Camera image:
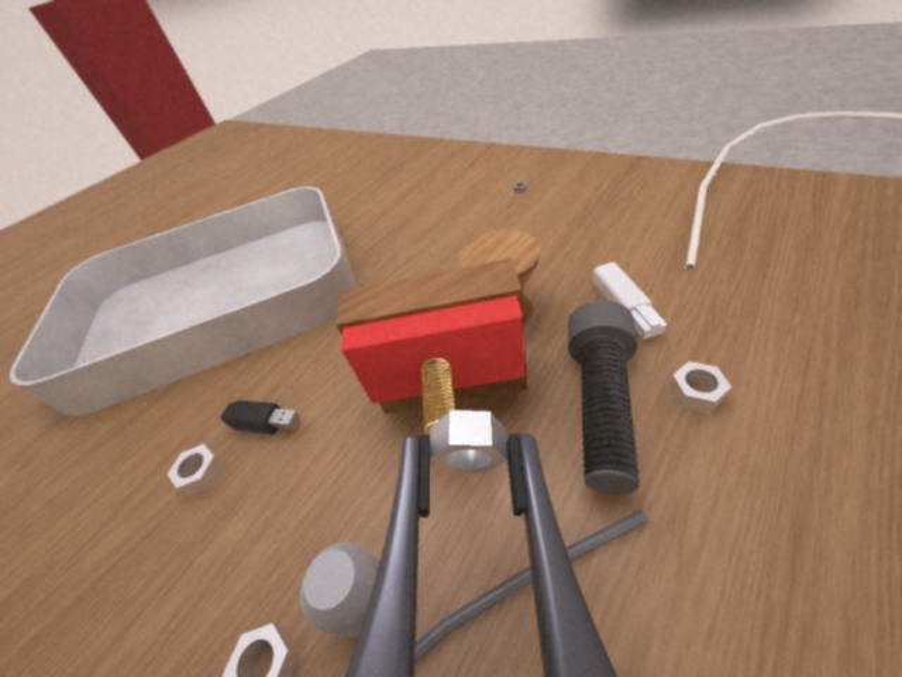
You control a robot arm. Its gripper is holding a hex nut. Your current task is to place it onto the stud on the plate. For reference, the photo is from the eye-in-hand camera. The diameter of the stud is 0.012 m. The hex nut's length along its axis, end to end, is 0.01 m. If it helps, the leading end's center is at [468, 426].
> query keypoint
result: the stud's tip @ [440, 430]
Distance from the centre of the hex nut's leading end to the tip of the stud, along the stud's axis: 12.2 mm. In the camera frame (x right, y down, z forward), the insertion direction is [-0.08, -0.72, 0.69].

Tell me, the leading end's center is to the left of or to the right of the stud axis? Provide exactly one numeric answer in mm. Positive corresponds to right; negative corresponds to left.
9.0
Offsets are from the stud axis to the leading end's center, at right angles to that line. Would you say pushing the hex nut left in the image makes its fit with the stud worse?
No
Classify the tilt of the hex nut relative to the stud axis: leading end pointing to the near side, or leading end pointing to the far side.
near side
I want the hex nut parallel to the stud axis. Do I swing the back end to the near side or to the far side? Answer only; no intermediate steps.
near side
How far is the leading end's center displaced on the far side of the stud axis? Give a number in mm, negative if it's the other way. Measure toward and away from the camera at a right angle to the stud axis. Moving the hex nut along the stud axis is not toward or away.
-20.9
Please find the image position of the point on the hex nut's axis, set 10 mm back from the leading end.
[468, 459]
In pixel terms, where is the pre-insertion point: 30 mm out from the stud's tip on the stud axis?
[447, 517]
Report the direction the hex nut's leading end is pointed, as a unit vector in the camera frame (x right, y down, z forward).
[0.02, -0.76, 0.65]
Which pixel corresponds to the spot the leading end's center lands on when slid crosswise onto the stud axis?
[443, 462]
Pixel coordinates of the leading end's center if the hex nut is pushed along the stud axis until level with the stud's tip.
[464, 393]
